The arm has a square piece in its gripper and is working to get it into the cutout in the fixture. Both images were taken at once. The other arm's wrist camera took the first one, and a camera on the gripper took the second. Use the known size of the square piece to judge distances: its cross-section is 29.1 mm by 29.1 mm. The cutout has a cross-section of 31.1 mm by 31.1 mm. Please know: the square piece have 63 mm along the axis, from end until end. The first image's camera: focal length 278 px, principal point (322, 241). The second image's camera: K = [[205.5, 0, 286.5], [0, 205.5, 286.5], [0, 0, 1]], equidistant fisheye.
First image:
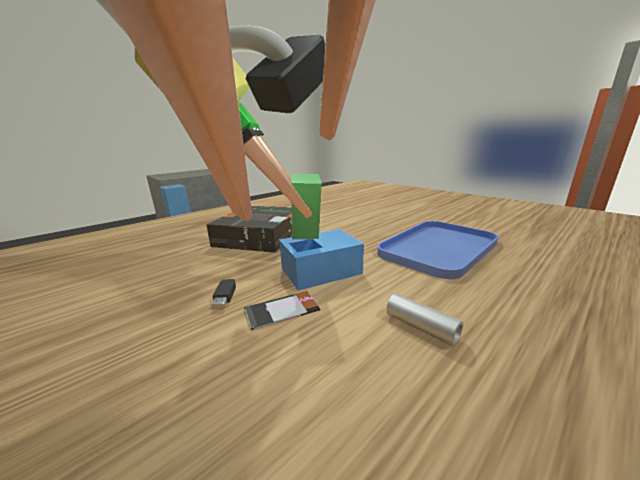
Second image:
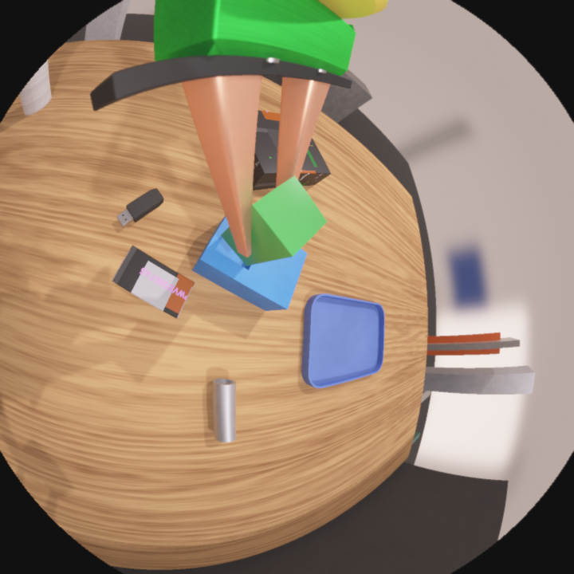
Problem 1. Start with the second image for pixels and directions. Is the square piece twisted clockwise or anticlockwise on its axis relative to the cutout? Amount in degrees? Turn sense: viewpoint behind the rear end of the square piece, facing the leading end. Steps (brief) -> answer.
Across its leading end, its midline runs from (235, 223) to (260, 253)
Matched to the cutout, that would run from (231, 227) to (263, 248)
So it's rolled about 18° clockwise
So: clockwise, 18°
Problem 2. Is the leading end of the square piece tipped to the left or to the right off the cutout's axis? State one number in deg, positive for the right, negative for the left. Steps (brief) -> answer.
Leading end at (247, 238)
50 mm back along its center line: (280, 220)
If it were straight, that would be at (286, 208)
The difference has a component of 5.7 px to the left
At about 1.65 px/mm, that's 5.7 / 1.65 = 3.5 mm
Its rear end leans asin(3.5 / 50) = 4° that way, so its leading end points to the right
So: 4
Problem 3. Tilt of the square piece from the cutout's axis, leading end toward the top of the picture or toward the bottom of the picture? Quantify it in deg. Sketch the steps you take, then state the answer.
Leading end at (247, 238)
50 mm back along its center line: (280, 220)
If it were straight, that would be at (286, 208)
The difference has a component of 13.1 px toward the bottom of the picture
At about 1.61 px/mm, that's 13.1 / 1.61 = 8.1 mm
Its rear end leans asin(8.1 / 50) = 9° that way, so its leading end points toward the top of the picture
So: up, 9°
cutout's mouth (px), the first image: (305, 245)
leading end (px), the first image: (304, 232)
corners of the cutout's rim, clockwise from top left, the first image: (288, 243), (312, 238), (323, 247), (297, 252)
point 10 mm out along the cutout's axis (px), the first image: (305, 237)
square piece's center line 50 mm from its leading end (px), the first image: (305, 190)
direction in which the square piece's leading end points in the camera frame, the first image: [-0.05, 0.86, 0.51]
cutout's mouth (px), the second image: (240, 244)
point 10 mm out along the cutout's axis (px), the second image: (245, 240)
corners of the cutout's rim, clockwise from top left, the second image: (233, 219), (263, 239), (248, 270), (215, 249)
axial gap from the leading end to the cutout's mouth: 15.6 mm
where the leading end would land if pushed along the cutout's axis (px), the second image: (239, 244)
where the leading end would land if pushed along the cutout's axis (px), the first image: (305, 245)
